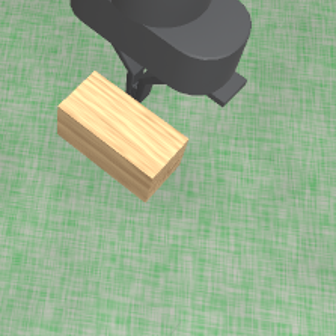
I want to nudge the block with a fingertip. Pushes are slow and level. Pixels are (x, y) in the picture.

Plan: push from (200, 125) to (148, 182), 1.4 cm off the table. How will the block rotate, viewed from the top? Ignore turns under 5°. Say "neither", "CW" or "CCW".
CW
